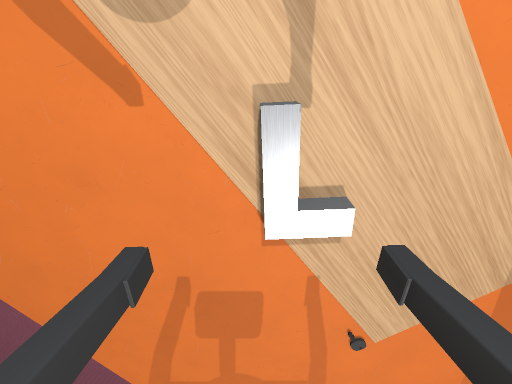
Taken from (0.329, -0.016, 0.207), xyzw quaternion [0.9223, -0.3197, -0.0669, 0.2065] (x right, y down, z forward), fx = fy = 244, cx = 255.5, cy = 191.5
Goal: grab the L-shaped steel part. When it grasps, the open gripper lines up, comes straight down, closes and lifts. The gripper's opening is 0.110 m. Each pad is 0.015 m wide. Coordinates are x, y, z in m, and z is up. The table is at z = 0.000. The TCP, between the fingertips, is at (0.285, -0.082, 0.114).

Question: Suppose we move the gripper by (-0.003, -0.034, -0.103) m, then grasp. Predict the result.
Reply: A finger hits the L-shaped steel part on the way in.
